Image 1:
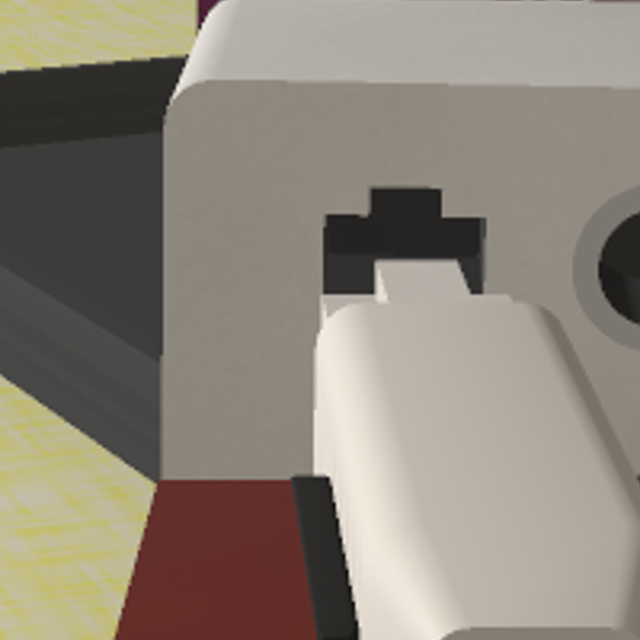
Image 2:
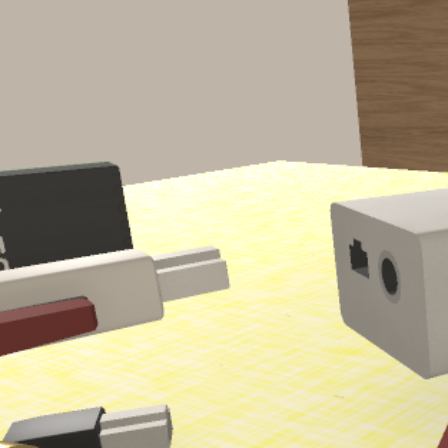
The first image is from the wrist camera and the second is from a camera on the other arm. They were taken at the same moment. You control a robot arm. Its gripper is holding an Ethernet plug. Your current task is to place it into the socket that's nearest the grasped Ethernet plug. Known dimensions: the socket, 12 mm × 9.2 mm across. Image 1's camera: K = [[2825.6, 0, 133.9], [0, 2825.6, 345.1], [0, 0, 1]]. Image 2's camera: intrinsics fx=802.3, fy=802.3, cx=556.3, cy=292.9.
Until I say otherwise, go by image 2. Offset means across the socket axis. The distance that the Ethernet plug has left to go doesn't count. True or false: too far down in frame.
False
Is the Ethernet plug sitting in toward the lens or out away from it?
in
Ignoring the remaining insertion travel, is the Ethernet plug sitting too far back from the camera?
No.
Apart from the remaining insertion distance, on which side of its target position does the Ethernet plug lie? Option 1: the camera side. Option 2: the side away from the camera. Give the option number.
1
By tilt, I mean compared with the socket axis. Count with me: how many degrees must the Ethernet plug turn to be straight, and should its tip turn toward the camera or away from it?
5 degrees, toward the camera.
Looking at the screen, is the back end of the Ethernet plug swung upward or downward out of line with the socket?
downward
